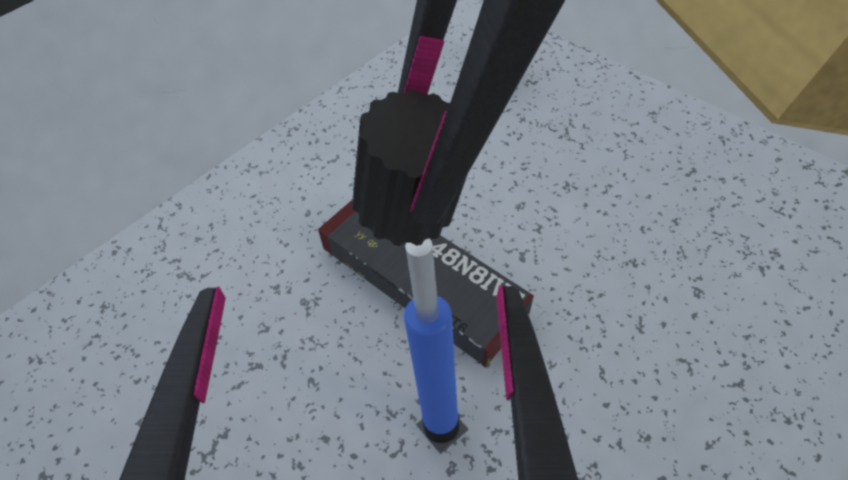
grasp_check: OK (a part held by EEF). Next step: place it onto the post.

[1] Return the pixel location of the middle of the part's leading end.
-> [403, 203]

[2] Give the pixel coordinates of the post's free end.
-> [418, 245]

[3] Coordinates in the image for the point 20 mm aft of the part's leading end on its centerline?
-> [418, 134]

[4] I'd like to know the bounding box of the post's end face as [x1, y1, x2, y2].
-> [405, 235, 432, 256]

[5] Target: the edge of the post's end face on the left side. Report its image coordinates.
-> [405, 247]

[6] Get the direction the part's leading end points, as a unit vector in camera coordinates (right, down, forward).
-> [-0.16, 0.54, 0.82]

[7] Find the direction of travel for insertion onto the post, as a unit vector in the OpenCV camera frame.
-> [0.07, 0.63, 0.77]

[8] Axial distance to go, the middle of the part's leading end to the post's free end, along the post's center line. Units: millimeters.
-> 14.8 mm

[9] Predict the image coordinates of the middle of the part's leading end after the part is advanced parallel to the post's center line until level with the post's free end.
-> [409, 248]

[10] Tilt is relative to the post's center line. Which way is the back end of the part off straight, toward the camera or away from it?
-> Toward the camera, by 7.4°.

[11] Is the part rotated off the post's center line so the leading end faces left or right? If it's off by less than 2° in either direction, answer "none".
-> left

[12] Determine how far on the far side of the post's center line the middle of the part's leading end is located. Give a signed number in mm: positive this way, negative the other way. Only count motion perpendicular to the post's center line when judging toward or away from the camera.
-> -0.4

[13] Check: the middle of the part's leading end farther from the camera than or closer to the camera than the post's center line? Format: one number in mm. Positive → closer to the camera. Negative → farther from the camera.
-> +0.4
